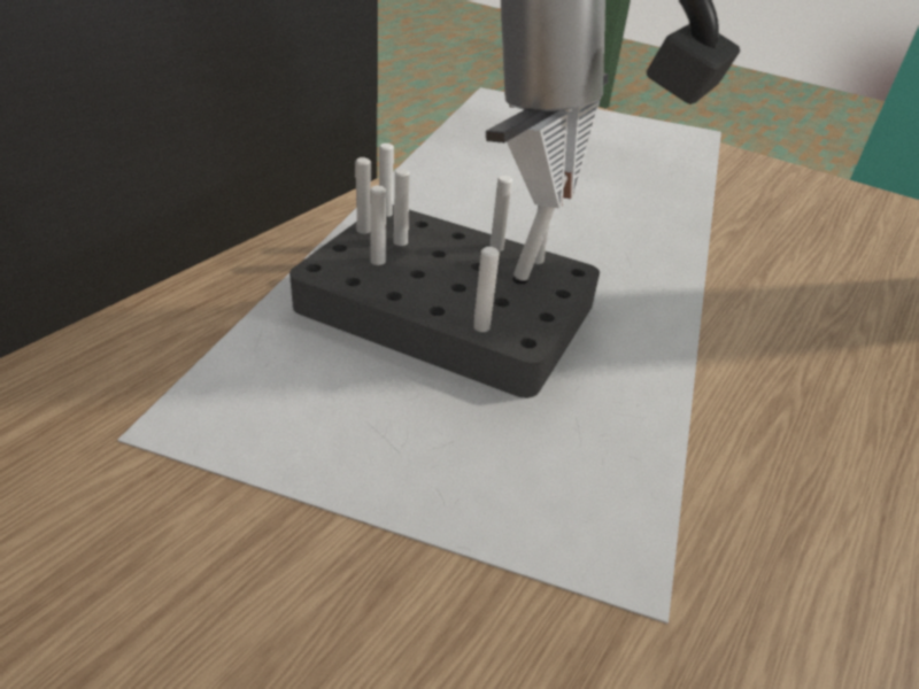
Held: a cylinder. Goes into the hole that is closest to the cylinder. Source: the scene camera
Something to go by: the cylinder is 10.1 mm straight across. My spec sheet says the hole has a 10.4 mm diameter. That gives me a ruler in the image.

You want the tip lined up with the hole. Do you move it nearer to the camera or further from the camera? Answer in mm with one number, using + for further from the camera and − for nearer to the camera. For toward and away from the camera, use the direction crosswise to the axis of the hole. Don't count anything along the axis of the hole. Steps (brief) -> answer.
Tip at (520, 277), hole at (520, 280)
Gap along the axis ≈ 2.5 mm
Pushed straight in, it lands at (519, 280)
Its miss has a component of 0.0 px further from the camera
Scale that way ≈ 0.79 px/mm
Offset = 0.0 / 0.79 = 0.0 mm
Final answer: 0.0

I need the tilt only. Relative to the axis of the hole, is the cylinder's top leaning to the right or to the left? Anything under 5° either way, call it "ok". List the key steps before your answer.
Tip at (520, 277)
50 mm back along its center line: (544, 212)
If it were straight, that would be at (530, 210)
The difference has a component of 14.8 px to the right
At about 1.59 px/mm, that's 14.8 / 1.59 = 9.3 mm
Its top leans asin(9.3 / 50) = 11° that way, so its tip points to the left
Final answer: right

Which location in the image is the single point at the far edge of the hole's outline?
(520, 276)

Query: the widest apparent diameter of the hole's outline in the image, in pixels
15

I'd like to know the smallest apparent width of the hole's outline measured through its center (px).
8

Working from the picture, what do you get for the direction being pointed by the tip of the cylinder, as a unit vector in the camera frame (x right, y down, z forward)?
[-0.26, 0.75, 0.60]

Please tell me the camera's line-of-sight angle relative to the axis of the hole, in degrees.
58

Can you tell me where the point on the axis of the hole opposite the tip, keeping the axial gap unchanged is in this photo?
(520, 277)
